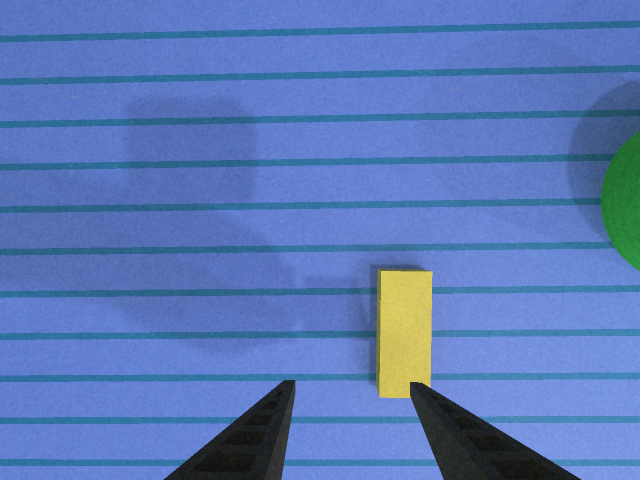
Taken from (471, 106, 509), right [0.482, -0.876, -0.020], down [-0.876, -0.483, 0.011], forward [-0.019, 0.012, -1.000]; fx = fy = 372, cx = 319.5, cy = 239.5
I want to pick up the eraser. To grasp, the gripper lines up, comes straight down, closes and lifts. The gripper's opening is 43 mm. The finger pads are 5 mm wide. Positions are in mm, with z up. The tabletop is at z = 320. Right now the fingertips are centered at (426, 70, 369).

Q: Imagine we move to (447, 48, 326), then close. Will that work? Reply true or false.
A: true
